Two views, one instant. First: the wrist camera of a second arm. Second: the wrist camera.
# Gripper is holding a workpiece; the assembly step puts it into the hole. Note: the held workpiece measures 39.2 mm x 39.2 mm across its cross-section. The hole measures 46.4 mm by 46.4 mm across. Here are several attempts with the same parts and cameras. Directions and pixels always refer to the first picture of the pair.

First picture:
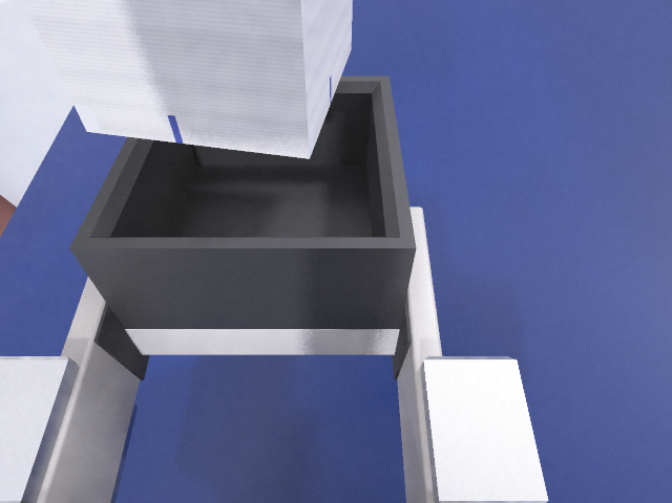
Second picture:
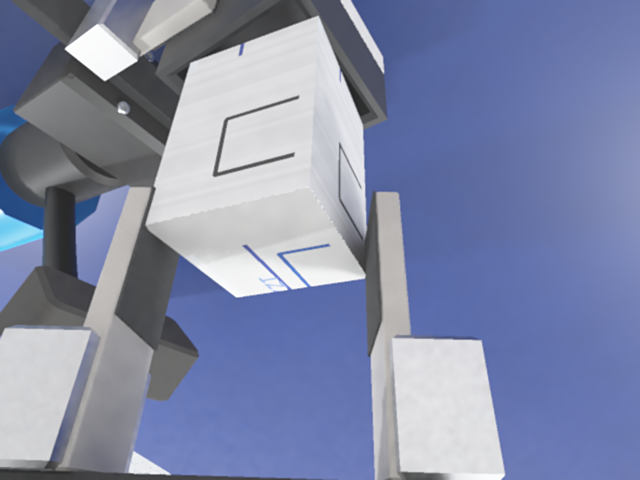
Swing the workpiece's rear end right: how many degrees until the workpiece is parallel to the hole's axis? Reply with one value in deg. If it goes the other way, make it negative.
0
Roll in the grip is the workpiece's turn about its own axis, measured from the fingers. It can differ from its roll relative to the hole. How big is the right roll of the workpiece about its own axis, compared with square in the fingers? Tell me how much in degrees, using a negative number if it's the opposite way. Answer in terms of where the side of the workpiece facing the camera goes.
21
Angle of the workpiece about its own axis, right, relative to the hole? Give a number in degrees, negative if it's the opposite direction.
-11
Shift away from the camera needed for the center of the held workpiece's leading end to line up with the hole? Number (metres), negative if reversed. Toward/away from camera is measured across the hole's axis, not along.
-0.0079
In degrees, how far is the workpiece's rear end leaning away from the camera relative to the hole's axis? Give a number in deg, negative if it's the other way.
0
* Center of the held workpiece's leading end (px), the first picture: [234, 86]
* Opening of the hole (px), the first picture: [261, 144]
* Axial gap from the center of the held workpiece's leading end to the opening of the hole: 0.0087 m

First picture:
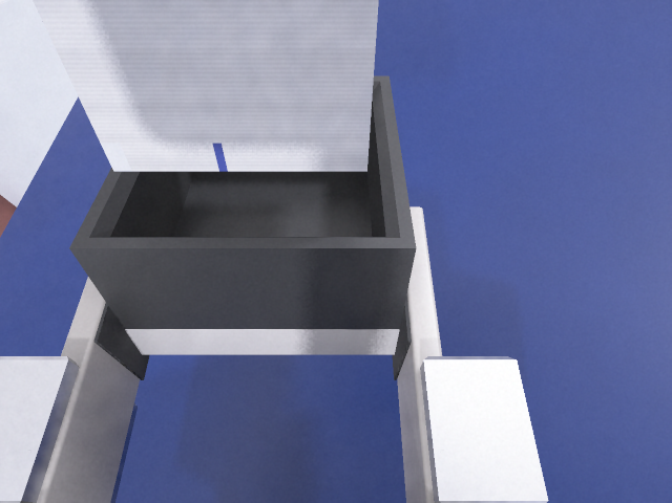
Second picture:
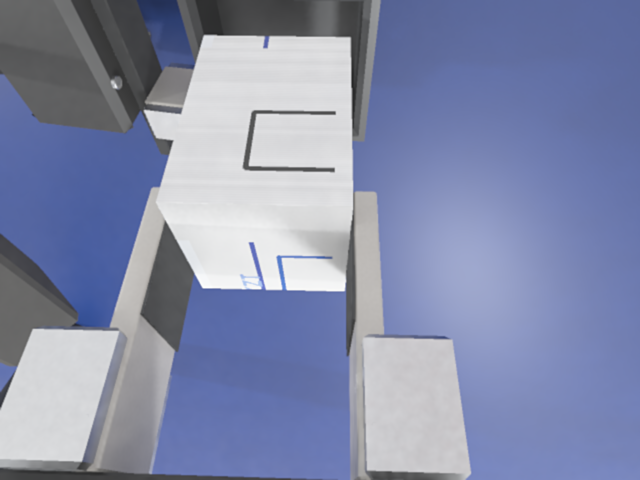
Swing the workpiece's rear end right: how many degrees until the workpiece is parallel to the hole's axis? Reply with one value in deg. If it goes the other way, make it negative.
0
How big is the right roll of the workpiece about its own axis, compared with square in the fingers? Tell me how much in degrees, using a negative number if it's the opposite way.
0
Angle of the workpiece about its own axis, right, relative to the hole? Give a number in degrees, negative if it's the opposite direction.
0
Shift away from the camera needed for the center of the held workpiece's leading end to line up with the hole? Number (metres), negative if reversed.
0.0000
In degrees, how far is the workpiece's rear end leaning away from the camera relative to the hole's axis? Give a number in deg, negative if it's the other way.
0
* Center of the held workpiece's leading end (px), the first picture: [255, 103]
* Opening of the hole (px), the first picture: [261, 144]
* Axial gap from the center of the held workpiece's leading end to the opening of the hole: 0.0090 m

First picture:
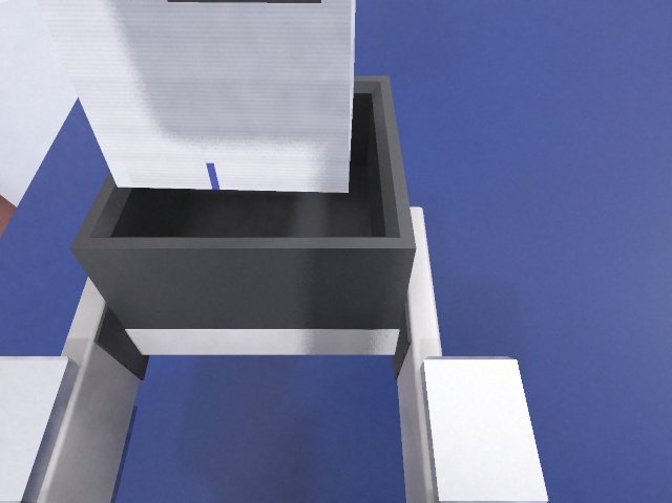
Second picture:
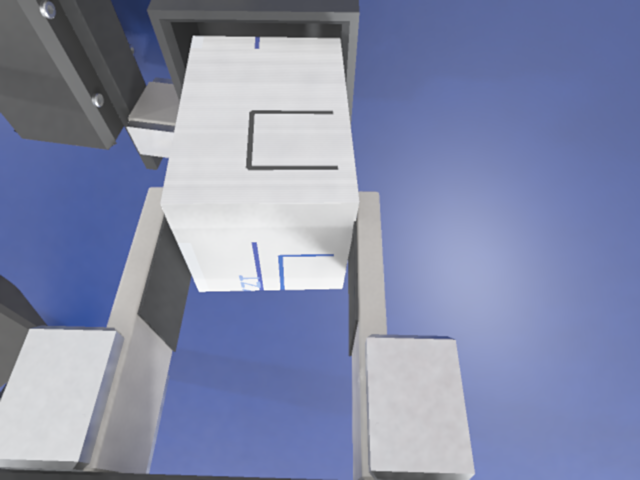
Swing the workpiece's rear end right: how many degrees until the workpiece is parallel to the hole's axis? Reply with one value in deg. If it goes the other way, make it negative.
0
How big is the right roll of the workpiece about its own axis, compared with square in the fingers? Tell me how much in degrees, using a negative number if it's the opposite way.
-3
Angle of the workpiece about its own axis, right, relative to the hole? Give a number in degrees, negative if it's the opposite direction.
-3
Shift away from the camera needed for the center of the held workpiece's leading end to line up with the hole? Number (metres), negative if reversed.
-0.0026
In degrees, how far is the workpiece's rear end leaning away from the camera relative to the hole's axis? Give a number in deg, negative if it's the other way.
4
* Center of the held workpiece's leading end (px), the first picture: [252, 130]
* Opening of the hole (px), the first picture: [261, 144]
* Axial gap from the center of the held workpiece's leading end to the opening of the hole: 0.0018 m
